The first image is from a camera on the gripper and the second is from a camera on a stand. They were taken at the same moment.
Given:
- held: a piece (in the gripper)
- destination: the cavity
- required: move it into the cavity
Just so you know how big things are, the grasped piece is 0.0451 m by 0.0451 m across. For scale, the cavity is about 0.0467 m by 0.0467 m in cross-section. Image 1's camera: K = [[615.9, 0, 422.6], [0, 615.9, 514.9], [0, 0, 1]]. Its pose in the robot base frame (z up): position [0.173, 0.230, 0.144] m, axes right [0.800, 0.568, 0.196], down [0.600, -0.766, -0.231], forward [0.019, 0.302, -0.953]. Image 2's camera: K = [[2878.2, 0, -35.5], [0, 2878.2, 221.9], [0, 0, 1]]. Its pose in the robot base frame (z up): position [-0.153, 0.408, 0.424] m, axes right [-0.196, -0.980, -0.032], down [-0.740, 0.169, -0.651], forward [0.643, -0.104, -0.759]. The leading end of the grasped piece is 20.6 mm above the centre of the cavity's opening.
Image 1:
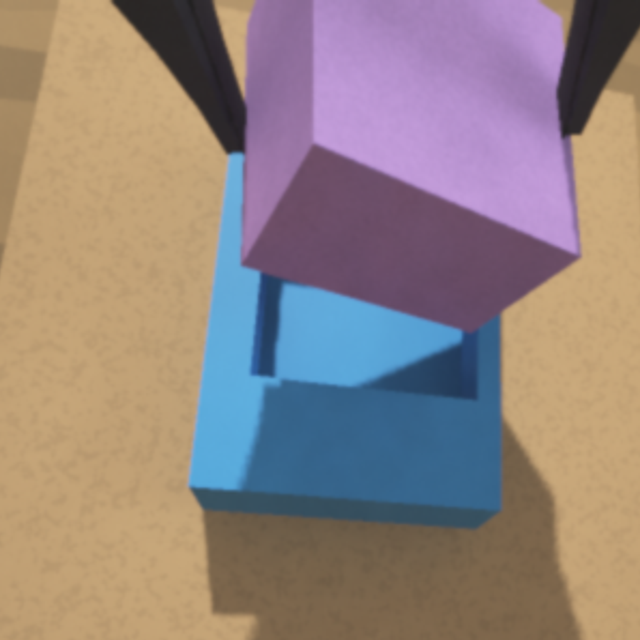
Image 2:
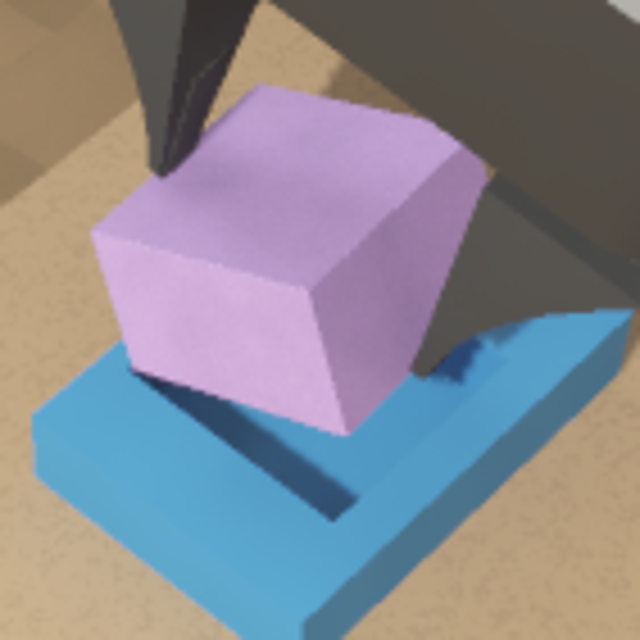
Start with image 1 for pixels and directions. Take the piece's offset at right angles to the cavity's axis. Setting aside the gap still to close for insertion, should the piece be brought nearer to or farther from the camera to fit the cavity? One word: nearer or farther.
nearer
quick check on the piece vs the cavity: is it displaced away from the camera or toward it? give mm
away from the camera, 6 mm
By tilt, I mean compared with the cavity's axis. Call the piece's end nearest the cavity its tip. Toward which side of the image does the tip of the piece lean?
Left
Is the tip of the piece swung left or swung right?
It's swung left.
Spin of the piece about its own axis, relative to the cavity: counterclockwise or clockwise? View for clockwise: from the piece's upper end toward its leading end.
counterclockwise
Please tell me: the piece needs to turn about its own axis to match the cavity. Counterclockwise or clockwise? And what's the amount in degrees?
4° clockwise
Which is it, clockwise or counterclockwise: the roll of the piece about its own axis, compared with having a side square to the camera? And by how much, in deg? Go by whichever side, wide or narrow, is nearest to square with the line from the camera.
31° counterclockwise
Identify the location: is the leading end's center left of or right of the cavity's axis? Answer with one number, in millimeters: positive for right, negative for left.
-4
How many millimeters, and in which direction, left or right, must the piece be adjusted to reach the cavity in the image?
4 mm, right
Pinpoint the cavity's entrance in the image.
(373, 287)
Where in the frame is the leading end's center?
(366, 190)
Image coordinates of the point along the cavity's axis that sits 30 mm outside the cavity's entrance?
(394, 182)
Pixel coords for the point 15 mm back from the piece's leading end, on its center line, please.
(409, 134)
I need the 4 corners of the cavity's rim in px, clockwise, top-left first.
(270, 176), (479, 212), (477, 400), (249, 375)
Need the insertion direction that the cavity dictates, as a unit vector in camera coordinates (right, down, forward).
[-0.20, 0.23, 0.95]
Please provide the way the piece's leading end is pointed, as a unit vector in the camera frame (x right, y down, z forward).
[-0.54, 0.17, 0.82]
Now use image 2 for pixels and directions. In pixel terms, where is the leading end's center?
(319, 322)
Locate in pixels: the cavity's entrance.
(317, 365)
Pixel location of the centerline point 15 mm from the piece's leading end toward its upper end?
(300, 250)
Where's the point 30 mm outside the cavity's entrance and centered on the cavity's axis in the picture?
(328, 254)
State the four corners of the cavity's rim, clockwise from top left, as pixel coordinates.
(126, 369), (302, 220), (508, 361), (333, 523)
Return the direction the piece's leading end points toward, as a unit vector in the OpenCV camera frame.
[0.28, 0.81, 0.52]
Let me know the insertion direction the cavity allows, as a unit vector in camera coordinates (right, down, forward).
[0.03, 0.65, 0.76]
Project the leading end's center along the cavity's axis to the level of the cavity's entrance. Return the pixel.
(312, 397)
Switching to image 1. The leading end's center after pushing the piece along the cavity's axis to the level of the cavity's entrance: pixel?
(356, 260)
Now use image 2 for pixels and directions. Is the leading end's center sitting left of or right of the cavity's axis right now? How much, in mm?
0 mm
